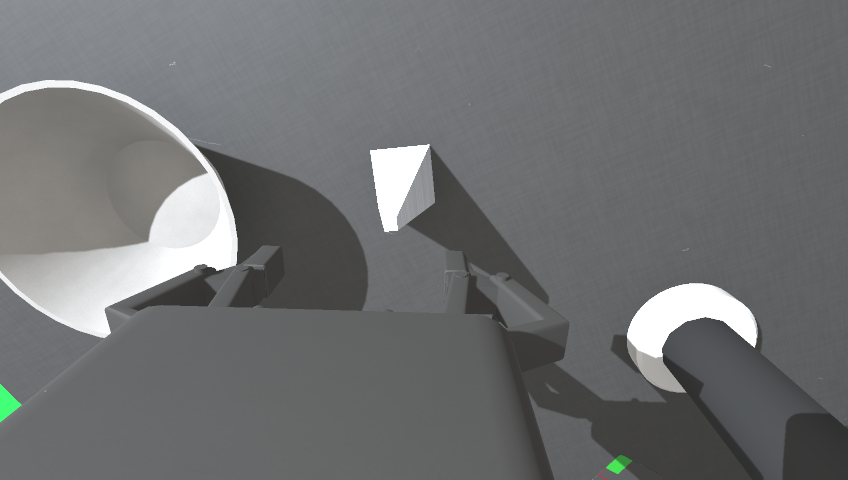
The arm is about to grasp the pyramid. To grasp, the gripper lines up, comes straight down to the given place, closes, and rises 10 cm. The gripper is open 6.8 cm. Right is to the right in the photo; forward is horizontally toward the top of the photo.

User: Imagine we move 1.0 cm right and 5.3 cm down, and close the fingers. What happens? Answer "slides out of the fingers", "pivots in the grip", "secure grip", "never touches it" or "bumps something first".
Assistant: secure grip

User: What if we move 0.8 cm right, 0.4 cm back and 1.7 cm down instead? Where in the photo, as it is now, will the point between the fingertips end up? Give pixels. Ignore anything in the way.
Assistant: (386, 256)

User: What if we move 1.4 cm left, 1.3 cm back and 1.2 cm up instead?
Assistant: (326, 304)

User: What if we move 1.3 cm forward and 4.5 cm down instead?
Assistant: (374, 203)

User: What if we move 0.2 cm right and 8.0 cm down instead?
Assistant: (386, 208)
